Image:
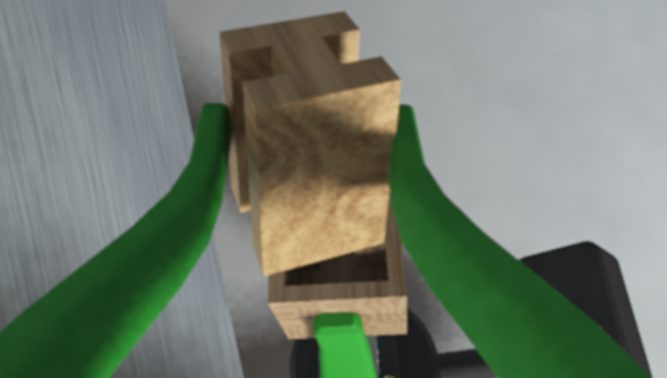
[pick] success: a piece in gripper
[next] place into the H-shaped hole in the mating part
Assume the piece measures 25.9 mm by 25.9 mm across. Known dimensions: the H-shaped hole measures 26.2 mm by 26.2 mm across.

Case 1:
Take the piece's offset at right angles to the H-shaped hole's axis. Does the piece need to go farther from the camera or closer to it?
Farther from the camera, by 6.3 mm.
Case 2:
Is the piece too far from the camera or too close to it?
Too close to the camera, by 6.3 mm.
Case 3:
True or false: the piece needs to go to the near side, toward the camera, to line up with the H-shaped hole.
False
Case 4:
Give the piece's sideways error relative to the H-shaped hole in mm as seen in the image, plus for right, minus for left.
-5.6 mm
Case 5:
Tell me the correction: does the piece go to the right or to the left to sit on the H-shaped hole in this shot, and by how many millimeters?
To the right, 5.6 millimeters
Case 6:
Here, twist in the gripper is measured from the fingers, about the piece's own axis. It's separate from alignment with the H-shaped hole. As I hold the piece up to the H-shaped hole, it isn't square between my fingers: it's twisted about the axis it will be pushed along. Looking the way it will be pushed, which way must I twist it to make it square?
Clockwise
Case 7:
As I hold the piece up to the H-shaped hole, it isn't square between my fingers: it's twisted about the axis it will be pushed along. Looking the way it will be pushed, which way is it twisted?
Counterclockwise
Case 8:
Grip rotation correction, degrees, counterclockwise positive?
-20°
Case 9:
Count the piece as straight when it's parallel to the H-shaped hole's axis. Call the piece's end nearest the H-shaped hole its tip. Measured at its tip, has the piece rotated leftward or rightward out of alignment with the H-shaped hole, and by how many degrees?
Leftward, 12°
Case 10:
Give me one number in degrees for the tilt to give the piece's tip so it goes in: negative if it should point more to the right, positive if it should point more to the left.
-12°
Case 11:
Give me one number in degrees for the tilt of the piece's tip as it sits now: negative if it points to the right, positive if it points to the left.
+12°
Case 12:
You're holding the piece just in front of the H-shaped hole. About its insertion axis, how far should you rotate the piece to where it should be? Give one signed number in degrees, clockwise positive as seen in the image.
+20°
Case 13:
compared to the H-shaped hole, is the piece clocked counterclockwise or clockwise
counterclockwise
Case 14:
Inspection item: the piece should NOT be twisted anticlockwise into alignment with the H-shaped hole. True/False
True
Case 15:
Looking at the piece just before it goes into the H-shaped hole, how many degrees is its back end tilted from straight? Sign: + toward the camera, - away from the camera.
-18°
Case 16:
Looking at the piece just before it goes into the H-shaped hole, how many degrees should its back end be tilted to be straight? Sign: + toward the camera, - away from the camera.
+18°
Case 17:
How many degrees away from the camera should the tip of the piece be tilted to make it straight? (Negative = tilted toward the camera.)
18°
